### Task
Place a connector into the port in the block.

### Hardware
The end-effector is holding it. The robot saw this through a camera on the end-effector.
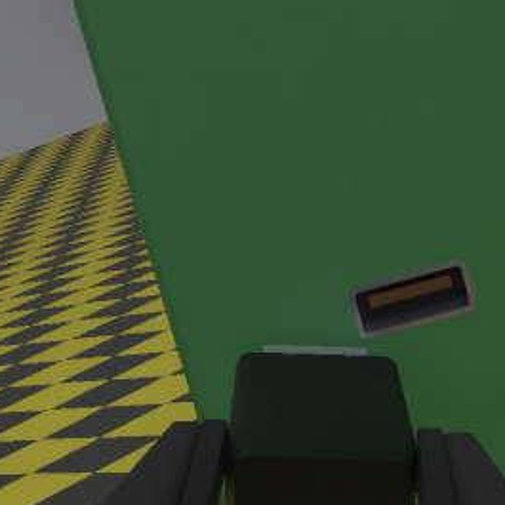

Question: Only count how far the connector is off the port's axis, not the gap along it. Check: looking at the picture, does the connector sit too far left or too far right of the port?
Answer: Too far left
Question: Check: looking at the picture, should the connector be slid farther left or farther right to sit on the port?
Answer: Farther right
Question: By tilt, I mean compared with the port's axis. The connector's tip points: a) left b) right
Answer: a
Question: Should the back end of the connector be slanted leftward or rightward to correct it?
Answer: It should be slanted leftward.
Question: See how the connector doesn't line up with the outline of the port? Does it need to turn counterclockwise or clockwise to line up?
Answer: counterclockwise
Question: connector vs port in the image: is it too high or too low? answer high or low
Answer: low
